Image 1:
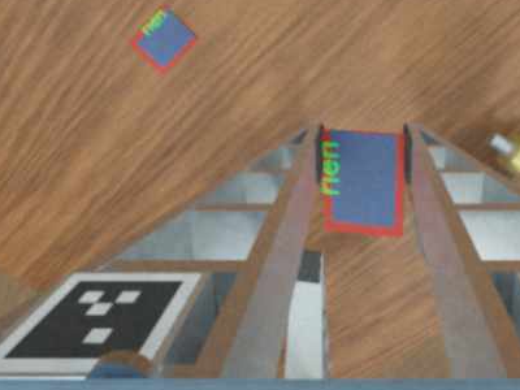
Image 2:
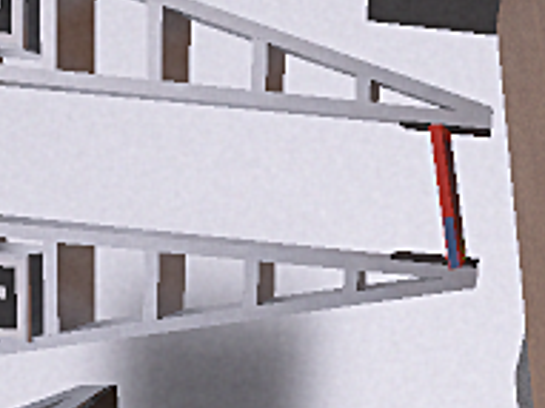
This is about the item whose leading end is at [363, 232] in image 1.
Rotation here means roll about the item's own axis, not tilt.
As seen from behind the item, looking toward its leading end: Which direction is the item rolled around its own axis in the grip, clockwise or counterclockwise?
clockwise

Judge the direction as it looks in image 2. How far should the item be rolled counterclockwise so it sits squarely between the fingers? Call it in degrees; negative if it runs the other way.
-13

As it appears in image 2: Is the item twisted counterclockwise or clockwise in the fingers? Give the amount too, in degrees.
13° counterclockwise
